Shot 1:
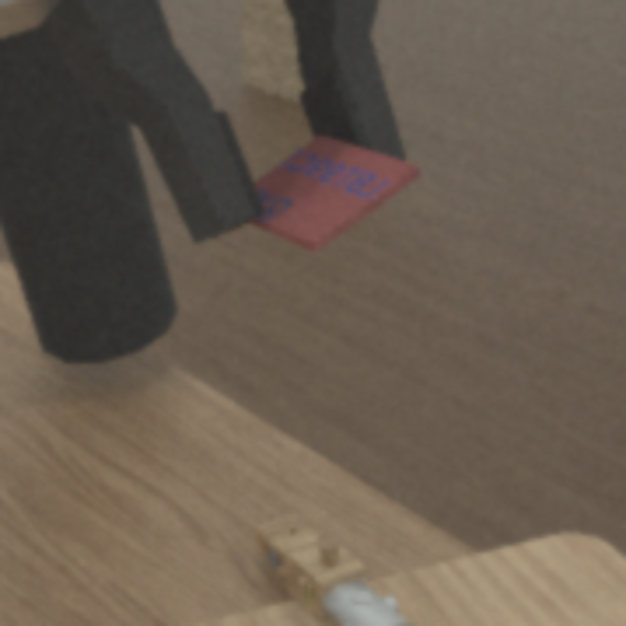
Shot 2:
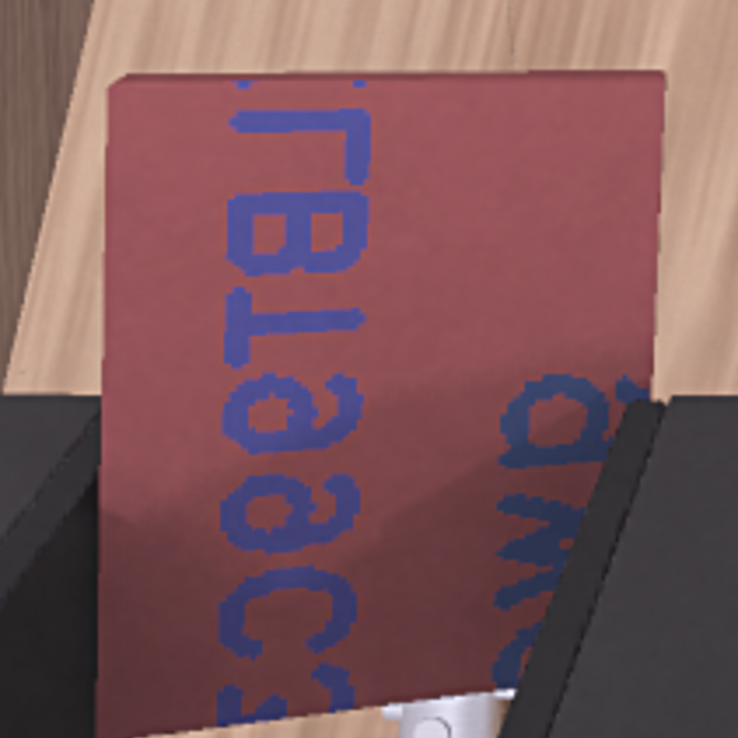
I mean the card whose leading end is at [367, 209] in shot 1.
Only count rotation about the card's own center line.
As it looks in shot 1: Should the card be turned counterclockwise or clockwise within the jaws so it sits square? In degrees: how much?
clockwise, 16°
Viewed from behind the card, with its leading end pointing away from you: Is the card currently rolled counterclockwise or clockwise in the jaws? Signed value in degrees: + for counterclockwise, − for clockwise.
-16
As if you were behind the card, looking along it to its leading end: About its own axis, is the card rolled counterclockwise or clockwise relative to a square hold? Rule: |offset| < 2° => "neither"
clockwise
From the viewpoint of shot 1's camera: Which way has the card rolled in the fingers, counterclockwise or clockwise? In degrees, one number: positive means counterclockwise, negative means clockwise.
16
